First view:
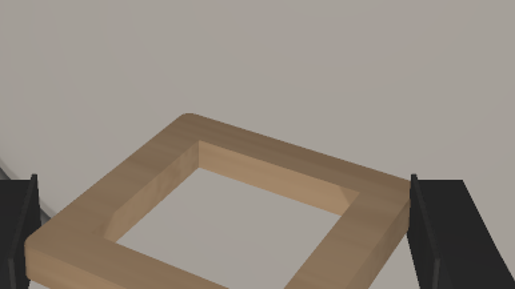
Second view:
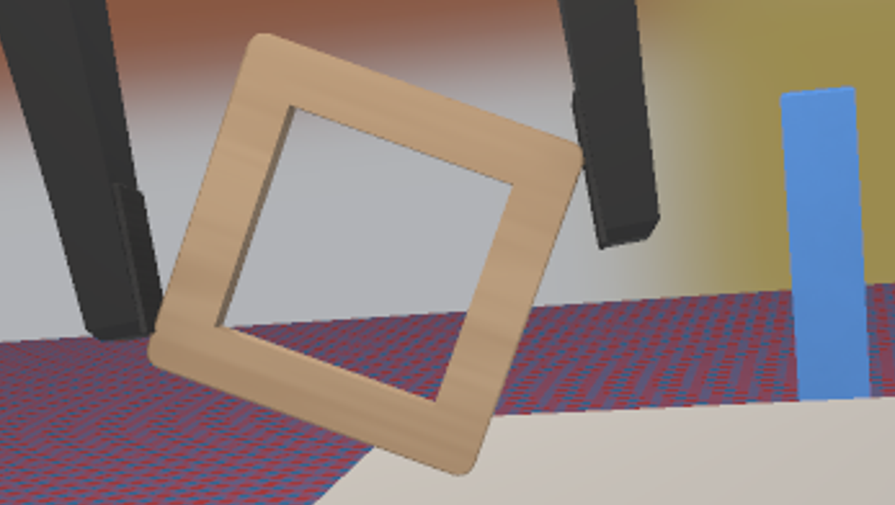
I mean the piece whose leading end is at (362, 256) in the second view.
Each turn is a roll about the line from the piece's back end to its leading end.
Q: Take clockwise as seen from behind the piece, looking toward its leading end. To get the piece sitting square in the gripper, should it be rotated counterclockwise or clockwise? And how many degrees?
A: clockwise, 31°

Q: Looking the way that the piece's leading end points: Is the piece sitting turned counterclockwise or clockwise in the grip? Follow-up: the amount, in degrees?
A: counterclockwise, 31°

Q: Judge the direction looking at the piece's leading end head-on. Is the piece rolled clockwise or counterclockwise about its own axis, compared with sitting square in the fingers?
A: clockwise

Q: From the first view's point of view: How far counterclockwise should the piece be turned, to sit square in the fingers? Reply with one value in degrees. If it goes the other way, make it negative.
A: 31
